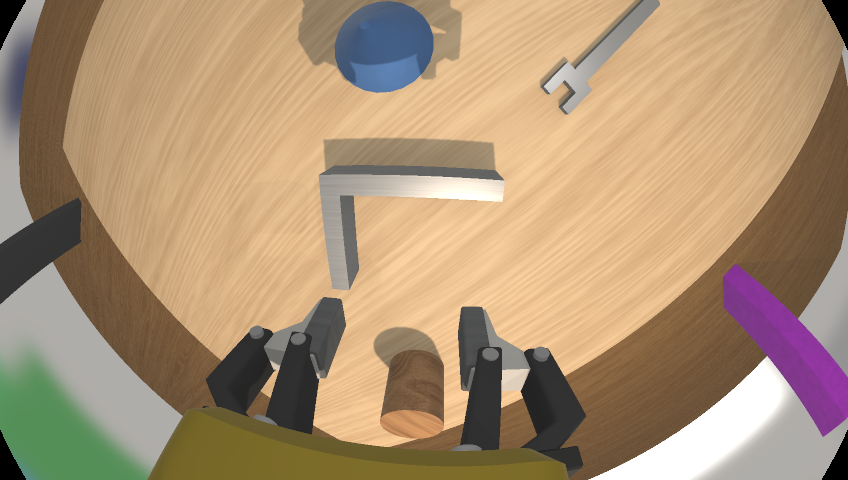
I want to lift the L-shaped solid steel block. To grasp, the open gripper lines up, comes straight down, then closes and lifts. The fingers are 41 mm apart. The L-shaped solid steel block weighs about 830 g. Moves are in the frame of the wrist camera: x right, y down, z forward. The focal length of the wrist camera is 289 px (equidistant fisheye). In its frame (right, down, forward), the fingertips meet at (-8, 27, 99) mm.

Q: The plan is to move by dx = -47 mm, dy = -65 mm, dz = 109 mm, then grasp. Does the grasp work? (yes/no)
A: no

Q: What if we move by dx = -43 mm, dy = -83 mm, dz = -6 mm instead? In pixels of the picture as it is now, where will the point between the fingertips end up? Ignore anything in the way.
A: (288, 93)

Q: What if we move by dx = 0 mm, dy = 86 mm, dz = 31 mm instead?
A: (409, 447)

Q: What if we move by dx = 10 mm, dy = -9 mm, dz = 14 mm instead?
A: (428, 286)

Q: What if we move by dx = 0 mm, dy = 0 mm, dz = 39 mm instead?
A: (407, 296)
